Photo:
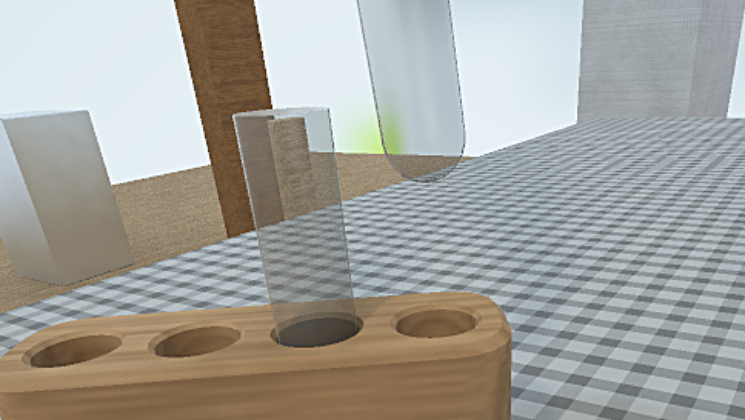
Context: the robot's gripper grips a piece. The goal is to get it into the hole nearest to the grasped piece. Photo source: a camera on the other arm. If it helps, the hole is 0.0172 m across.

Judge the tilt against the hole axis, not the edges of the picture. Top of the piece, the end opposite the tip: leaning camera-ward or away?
Away
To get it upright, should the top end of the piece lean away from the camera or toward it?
toward
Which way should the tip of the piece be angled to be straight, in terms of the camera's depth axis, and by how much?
Away from the camera, 3°
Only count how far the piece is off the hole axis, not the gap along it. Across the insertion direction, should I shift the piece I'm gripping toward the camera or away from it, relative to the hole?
I should shift it toward the camera.
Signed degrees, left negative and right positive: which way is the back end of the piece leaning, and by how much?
-6°
